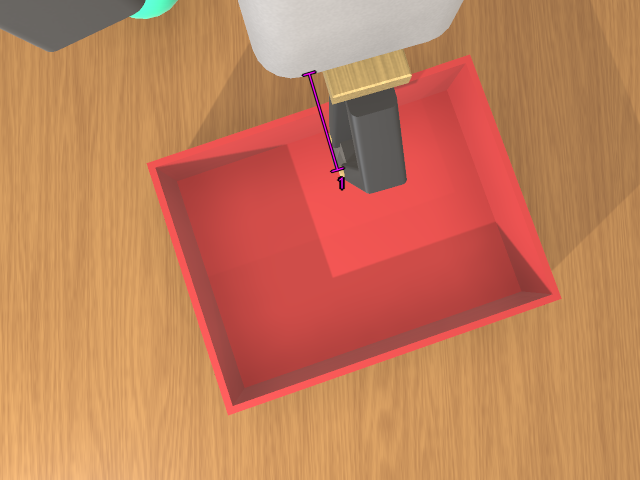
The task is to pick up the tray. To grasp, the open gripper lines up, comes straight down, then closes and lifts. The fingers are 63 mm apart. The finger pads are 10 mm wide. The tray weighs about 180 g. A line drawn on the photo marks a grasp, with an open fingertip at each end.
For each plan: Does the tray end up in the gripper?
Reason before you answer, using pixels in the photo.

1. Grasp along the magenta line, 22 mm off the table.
Open fingertips: [309, 73] and [337, 169]
Way in: clear.
The fingers overlap it by 22 mm from their tips.
Width at the pads: 3 mm
Once gripped, the pads press on it head-on.
Weight: about 180 g
Center of mass: [348, 234], 72 mm horizontally from the middle of where it's gripped
The pads can hold that.
Answer: Yes
